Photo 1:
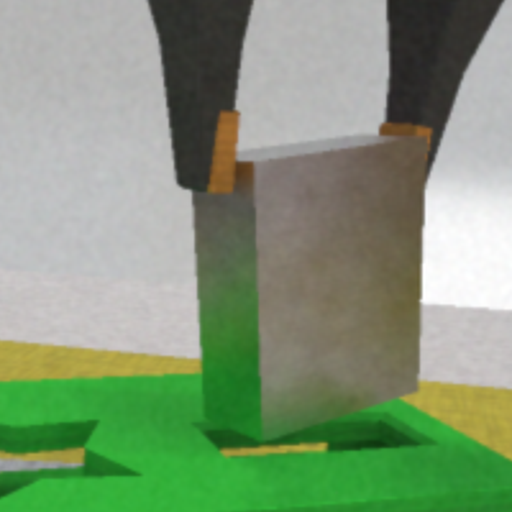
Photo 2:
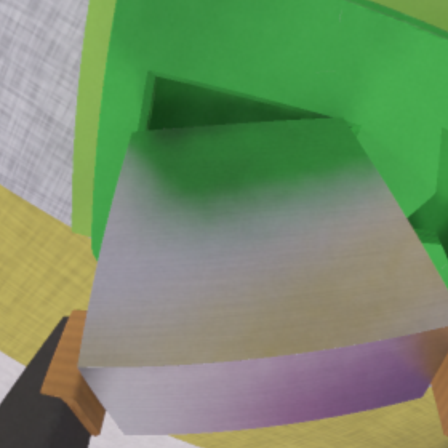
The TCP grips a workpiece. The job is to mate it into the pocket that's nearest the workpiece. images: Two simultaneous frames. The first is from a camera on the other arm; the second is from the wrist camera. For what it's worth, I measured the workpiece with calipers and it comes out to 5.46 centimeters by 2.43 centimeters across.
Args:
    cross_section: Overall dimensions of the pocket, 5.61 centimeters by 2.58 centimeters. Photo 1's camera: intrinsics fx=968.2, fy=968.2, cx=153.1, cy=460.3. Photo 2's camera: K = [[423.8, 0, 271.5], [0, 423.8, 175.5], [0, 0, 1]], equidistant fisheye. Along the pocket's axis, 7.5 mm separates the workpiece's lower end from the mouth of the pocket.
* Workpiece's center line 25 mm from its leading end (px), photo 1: [312, 313]
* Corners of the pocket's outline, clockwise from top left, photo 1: [199, 424], [382, 413], [430, 442], [233, 455]
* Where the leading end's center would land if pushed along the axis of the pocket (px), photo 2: [241, 150]
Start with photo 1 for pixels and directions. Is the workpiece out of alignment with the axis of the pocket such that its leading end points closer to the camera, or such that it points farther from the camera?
Farther
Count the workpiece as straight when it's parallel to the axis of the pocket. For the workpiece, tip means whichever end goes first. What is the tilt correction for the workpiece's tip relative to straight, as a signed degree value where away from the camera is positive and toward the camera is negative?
-3°
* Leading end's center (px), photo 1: [312, 404]
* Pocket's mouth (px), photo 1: [313, 433]
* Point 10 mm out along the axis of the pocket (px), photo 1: [316, 397]
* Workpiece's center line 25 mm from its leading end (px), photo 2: [250, 224]
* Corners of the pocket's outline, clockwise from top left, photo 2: [153, 78], [352, 129], [321, 202], [140, 159]
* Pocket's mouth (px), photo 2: [243, 144]
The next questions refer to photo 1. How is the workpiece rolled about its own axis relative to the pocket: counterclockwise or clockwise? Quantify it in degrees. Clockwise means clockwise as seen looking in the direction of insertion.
17° counterclockwise
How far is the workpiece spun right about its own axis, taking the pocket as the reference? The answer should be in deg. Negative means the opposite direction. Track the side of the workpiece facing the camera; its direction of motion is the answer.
17
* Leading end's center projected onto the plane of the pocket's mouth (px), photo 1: [310, 430]
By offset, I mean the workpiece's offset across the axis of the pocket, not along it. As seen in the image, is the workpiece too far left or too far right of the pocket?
Too far left
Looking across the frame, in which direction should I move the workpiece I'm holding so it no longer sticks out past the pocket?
To the right.
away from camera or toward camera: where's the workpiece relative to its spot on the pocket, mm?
away from camera, 1.8 mm
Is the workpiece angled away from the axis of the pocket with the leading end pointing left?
No
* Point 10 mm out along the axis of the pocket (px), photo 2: [242, 162]
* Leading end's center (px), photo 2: [240, 164]
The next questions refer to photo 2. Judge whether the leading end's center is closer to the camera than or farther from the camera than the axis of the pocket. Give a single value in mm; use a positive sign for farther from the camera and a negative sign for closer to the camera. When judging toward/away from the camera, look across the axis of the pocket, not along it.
2.0
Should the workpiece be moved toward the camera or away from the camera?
toward the camera
